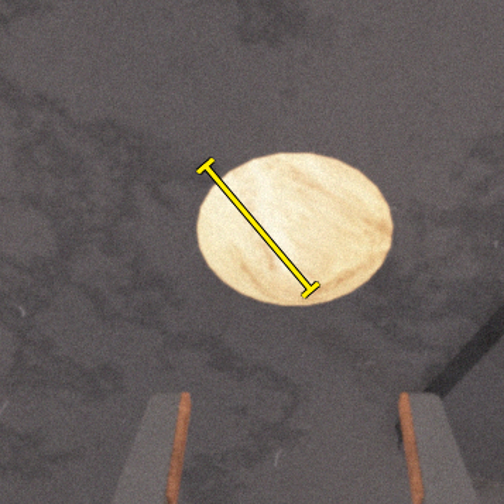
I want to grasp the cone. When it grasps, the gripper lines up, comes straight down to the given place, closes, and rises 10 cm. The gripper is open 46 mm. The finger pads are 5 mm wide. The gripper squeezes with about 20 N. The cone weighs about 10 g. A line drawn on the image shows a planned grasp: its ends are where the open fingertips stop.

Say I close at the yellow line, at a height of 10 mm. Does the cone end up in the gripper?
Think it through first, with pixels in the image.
Open fingertips: (205, 165) and (310, 289)
Way in: a finger hits the cone at (318, 296).
Answer: No.
